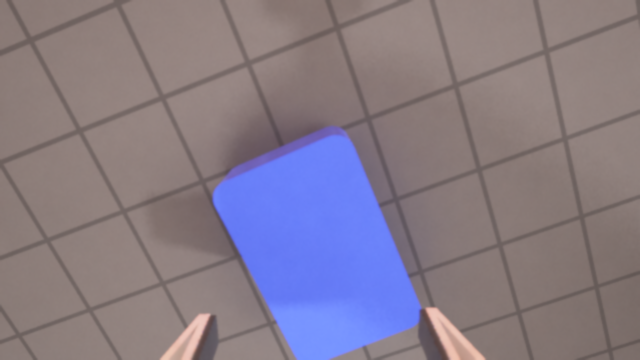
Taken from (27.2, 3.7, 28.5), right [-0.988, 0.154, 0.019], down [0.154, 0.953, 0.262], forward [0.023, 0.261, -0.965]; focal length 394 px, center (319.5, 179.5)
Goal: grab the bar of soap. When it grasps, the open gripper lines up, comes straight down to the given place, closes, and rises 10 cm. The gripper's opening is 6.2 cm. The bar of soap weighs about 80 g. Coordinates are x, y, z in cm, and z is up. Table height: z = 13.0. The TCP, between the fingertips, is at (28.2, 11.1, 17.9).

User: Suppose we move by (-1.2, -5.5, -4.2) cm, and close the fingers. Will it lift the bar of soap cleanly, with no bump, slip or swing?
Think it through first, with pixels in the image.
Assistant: Open fingertips: (242, 127) and (408, 123)
Their height above the table: 0.7 cm
Way in: clear.
The fingers overlap it by 1.7 cm from their tips.
They meet a corner or a slope.
That's too steep for friction to hold.
Answer: No
